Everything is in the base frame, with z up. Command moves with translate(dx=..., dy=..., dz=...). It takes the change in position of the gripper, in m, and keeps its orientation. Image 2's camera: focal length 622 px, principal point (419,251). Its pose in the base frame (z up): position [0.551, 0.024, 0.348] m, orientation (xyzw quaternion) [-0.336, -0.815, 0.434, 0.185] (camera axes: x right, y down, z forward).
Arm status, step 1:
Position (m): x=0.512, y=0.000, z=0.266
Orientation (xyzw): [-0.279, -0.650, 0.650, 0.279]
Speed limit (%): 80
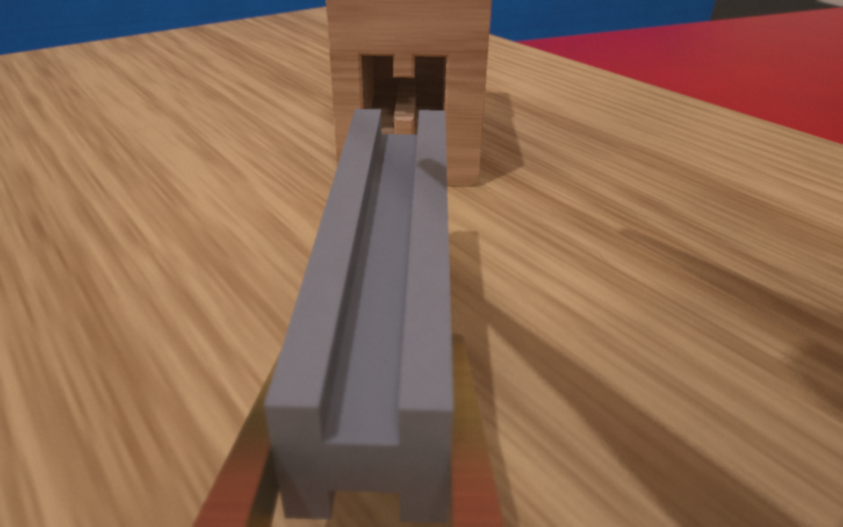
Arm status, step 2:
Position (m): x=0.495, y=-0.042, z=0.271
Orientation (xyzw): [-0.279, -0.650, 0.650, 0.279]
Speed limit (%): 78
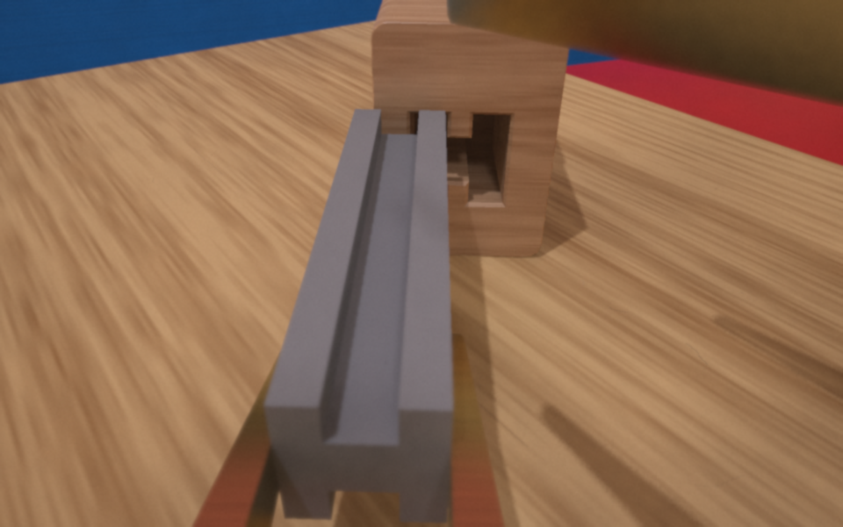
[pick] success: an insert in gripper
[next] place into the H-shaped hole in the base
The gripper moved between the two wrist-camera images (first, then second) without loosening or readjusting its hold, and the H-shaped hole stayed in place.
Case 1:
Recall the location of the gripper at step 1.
x=0.512, y=0.000, z=0.266
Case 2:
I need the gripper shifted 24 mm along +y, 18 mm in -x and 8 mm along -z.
translate(dx=-0.018, dy=0.024, dz=-0.008)
